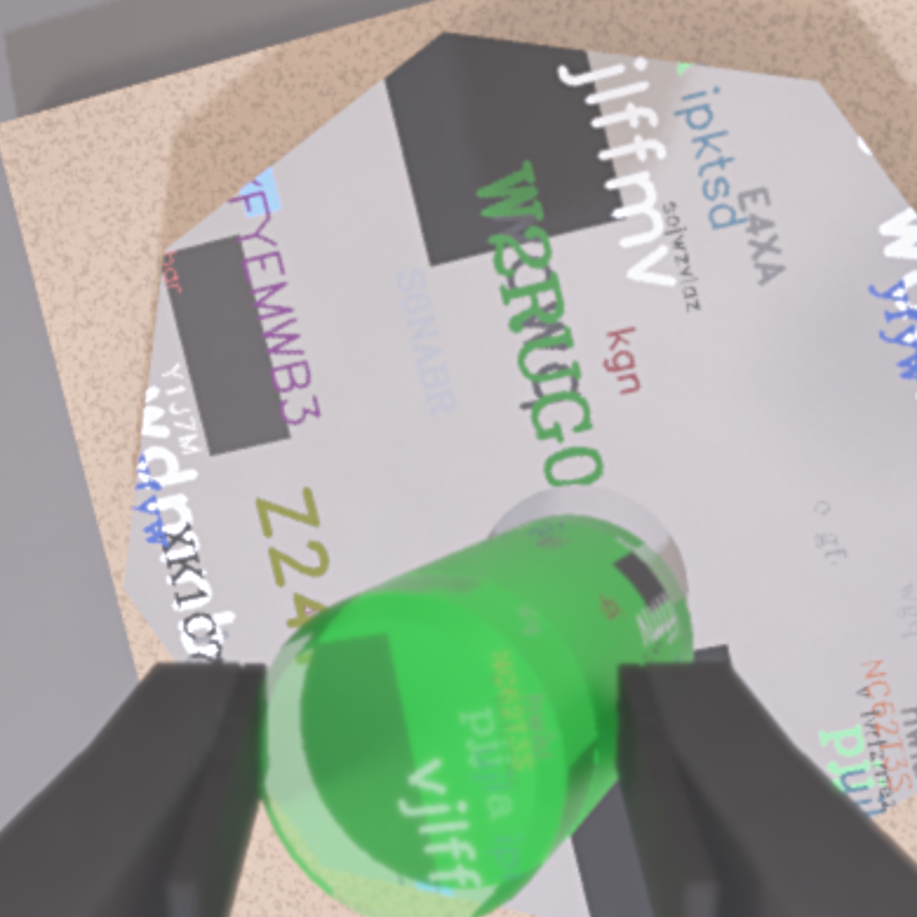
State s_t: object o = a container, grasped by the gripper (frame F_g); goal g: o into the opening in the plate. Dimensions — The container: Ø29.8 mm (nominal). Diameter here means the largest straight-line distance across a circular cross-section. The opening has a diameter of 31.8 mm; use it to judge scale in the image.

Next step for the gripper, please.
Swing the container's back end 11° to the right and 4° toward the bottom of the picture, pivoting on its leading end. Move the container 2.5 mm to the left and 4.3 mm toward the bottom of the picture. Then push it straight in.
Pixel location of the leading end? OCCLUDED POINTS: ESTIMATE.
(577, 631)
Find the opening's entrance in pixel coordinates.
(580, 589)
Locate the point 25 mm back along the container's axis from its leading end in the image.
(515, 677)
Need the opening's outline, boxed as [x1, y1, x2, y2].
[475, 485, 687, 693]
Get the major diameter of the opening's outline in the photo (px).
215
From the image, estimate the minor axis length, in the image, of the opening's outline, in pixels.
205
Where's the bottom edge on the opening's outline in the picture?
(579, 693)
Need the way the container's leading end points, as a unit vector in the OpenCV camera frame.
[0.36, -0.02, 0.93]
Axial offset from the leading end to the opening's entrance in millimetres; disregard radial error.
36.0 mm
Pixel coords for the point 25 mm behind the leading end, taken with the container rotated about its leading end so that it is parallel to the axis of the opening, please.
(558, 697)
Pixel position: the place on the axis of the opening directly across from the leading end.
(557, 664)
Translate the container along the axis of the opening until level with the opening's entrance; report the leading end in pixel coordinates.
(597, 562)
